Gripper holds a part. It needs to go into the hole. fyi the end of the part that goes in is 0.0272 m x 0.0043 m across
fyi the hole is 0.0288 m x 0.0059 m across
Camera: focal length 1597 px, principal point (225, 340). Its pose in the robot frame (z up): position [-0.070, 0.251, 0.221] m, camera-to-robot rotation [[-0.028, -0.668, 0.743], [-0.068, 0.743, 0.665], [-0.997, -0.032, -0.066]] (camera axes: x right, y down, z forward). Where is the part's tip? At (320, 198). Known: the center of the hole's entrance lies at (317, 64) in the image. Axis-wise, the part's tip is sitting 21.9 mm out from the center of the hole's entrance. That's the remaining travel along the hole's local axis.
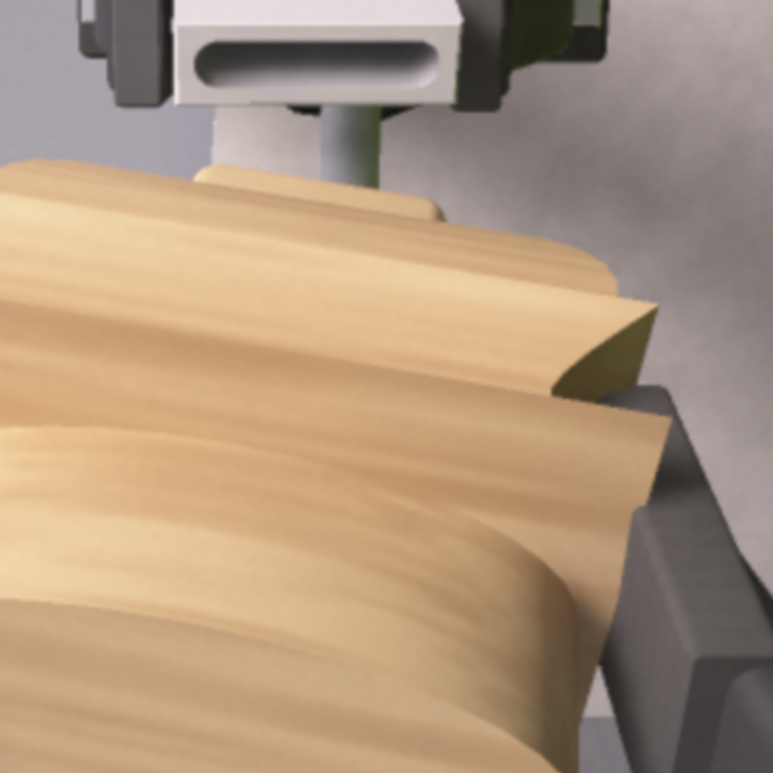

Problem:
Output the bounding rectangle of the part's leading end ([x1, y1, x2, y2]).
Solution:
[203, 161, 440, 234]
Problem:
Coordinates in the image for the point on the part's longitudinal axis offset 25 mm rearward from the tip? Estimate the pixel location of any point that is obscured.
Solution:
(287, 314)
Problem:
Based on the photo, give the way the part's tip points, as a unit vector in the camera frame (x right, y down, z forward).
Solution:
[0.17, -0.51, 0.84]
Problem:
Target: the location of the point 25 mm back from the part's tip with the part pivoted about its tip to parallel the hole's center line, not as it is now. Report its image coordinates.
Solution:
(335, 315)
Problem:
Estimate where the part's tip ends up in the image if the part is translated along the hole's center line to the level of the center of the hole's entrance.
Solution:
(310, 117)
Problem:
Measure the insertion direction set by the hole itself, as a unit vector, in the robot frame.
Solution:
[0.98, 0.19, -0.04]
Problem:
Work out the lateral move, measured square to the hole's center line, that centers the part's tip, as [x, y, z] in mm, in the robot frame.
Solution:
[1.2, -6.5, -0.2]
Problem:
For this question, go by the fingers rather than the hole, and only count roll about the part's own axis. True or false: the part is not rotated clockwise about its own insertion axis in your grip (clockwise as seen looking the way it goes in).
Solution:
False
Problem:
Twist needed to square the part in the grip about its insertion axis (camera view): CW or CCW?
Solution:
CCW
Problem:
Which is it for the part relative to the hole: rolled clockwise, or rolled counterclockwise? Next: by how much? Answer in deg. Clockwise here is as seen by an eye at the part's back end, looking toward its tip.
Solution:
6° clockwise
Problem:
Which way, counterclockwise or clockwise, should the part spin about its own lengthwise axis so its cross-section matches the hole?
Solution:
counterclockwise
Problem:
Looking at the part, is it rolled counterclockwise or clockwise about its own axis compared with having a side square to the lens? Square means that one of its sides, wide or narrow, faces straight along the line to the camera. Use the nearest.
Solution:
counterclockwise
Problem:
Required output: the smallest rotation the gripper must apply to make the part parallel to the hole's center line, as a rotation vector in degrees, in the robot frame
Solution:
[2, -10, 1]
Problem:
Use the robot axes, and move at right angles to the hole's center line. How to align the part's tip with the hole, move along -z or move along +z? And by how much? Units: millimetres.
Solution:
0.2 mm -z
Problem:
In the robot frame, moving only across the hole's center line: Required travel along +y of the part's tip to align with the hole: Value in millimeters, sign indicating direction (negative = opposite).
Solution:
-6.5
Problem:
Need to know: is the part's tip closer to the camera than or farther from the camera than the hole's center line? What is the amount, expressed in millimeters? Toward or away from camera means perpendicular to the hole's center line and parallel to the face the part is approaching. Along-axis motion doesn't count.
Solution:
6.4 mm farther
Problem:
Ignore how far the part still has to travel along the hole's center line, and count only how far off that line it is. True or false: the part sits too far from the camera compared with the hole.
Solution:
True
